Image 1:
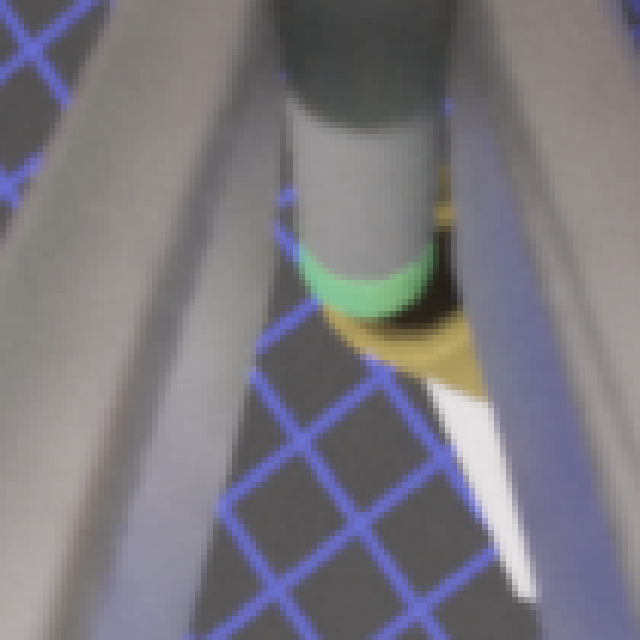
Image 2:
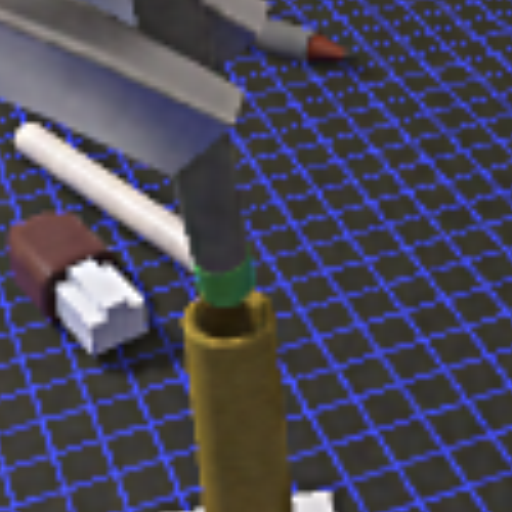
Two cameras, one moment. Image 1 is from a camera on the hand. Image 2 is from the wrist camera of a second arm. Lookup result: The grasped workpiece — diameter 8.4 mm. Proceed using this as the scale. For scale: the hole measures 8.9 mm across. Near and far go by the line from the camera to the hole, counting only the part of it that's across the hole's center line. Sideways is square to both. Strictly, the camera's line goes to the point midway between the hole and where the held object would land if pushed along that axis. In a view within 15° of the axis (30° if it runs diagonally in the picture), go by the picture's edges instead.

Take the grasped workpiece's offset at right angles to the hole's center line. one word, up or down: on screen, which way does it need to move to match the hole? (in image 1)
up
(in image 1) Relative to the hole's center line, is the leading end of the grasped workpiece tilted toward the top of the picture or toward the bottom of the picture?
Down
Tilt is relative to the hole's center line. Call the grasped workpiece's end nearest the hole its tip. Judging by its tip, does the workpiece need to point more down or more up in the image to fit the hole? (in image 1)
up
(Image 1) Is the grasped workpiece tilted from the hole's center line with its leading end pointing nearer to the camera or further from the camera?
Further
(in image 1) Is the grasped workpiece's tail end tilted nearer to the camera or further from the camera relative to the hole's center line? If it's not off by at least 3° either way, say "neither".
Nearer
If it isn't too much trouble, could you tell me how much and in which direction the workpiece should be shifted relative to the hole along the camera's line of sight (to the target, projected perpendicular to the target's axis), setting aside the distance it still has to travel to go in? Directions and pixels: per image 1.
1 mm toward the camera
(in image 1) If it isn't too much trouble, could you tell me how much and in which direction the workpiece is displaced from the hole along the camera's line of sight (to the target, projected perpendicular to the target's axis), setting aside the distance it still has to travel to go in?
1 mm away from the camera
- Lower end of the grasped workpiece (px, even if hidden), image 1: (365, 255)
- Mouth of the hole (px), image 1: (409, 260)
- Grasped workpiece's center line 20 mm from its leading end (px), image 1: (365, 166)
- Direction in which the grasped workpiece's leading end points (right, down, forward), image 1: [0.00, 0.39, 0.92]
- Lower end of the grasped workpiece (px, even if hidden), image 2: (227, 284)
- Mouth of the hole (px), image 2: (228, 314)
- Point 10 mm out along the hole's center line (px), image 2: (222, 253)
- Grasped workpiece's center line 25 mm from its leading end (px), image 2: (204, 175)
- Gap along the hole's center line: 4 mm
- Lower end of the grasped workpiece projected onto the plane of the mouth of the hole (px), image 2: (229, 307)
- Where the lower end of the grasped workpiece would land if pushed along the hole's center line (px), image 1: (386, 266)
